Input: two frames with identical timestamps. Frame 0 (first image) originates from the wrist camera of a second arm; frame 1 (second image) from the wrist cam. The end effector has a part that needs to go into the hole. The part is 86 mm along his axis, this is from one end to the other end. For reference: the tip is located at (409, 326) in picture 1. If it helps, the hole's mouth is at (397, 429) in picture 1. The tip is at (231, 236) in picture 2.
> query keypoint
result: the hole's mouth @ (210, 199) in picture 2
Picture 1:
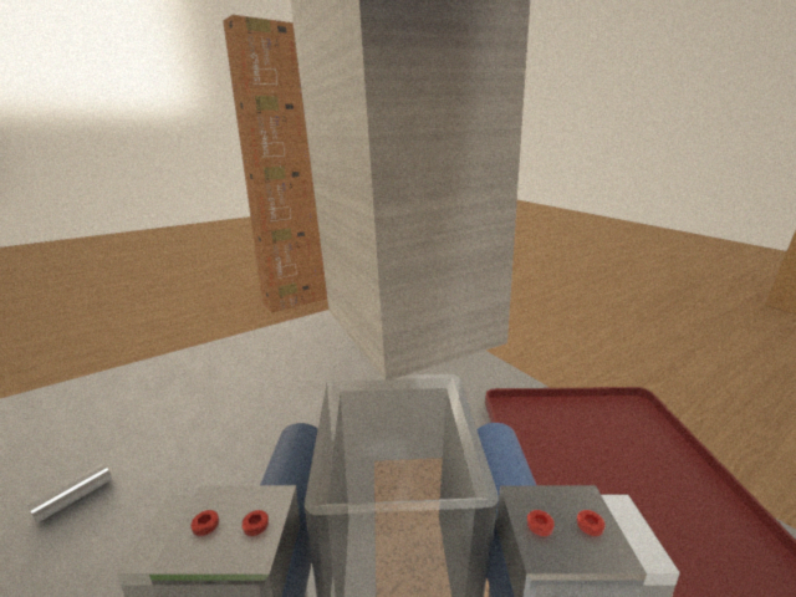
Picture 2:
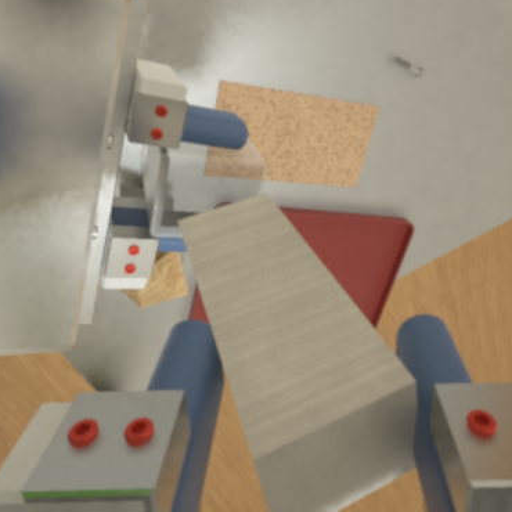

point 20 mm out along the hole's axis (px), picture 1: (397, 348)
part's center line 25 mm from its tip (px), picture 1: (404, 199)
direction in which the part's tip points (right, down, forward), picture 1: [0.05, 0.92, 0.39]
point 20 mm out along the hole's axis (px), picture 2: (221, 225)
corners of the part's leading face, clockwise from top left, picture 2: (177, 220), (266, 192), (278, 251), (196, 280)
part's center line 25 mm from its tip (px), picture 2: (251, 276)
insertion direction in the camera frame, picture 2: [-0.35, -0.40, 0.84]
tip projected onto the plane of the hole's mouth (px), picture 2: (218, 205)
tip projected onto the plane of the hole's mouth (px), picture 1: (408, 418)
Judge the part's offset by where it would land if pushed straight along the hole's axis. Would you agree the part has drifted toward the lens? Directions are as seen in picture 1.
No
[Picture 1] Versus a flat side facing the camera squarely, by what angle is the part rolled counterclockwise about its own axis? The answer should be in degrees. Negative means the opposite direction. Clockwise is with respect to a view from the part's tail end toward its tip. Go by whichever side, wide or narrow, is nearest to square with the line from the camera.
26
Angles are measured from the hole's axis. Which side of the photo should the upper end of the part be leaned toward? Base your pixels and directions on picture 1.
The right.
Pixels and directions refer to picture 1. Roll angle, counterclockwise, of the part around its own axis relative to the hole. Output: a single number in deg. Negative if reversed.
23
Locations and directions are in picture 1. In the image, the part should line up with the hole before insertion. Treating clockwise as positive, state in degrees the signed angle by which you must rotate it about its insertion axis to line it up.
+23°
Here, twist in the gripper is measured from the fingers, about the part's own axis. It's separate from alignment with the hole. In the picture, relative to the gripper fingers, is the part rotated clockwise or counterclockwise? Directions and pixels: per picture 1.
It's rotated counterclockwise.
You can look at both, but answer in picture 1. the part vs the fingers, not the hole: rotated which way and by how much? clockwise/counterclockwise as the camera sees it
counterclockwise, 8°
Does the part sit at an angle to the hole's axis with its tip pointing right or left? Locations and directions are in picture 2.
left
